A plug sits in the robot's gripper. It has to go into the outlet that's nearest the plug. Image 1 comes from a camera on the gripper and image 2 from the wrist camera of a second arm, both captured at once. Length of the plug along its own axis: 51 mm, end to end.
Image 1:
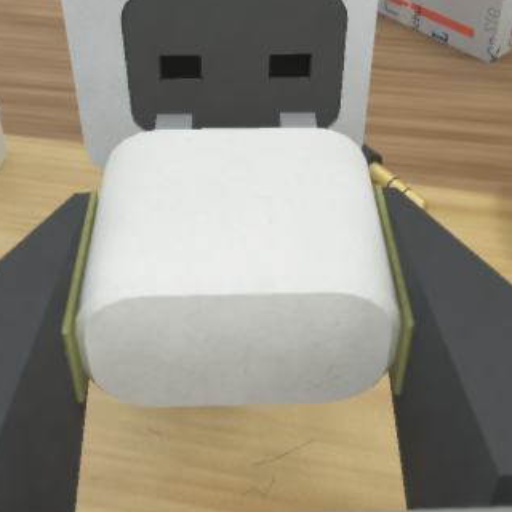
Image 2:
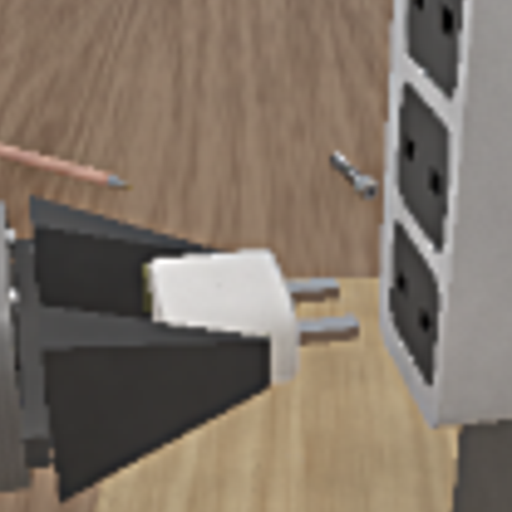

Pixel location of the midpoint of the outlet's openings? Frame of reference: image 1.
[235, 67]

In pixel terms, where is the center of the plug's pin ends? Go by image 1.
[236, 120]

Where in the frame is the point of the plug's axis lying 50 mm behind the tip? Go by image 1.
[239, 346]

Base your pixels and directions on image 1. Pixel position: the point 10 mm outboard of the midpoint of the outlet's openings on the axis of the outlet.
[235, 96]

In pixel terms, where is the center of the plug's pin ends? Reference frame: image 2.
[347, 307]

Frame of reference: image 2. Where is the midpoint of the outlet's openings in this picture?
[412, 302]

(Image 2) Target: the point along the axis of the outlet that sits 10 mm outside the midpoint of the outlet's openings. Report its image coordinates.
[378, 305]

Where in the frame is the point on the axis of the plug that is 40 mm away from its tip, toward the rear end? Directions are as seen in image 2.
[201, 321]

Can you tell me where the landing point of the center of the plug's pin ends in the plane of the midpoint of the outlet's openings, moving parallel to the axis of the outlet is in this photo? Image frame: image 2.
[413, 300]

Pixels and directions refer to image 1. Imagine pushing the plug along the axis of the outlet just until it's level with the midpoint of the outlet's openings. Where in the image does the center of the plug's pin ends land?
[235, 65]
